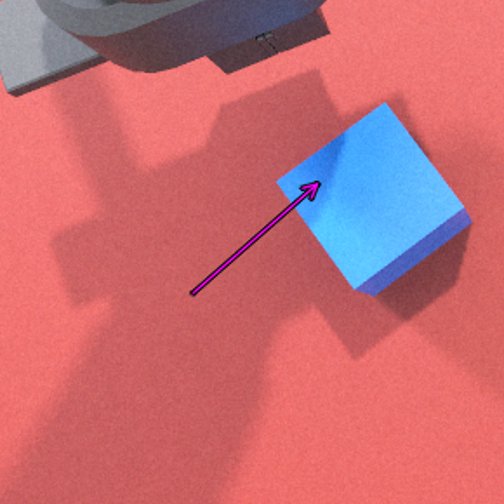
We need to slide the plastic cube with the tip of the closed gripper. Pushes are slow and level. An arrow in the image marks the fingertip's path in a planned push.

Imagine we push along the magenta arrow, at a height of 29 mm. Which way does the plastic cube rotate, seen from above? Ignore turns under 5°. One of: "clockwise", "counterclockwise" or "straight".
clockwise
